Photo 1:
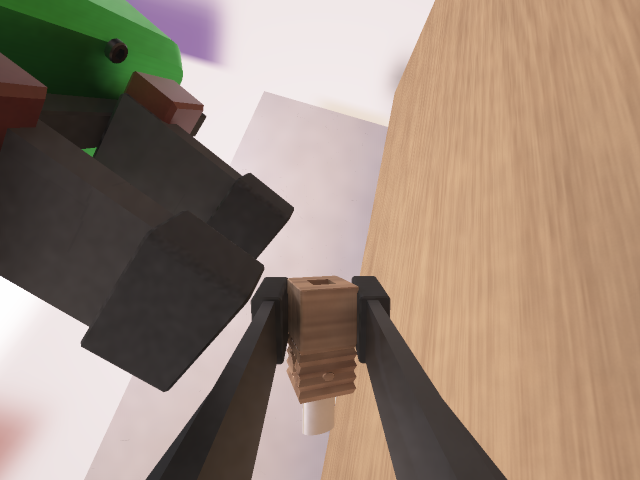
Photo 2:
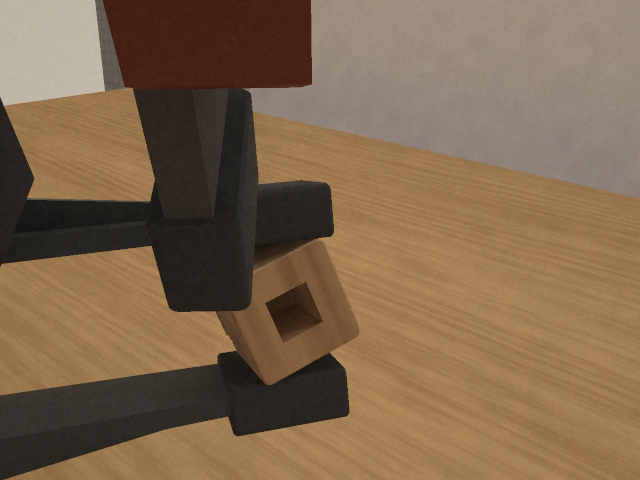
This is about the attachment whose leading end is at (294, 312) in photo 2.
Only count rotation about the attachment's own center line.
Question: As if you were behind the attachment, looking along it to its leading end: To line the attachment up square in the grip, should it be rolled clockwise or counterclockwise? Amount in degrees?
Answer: Counterclockwise, 19°
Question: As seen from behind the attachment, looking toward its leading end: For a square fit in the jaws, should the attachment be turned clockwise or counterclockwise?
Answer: Counterclockwise
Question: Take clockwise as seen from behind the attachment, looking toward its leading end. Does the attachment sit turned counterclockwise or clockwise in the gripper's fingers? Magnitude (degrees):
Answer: Clockwise, 19°
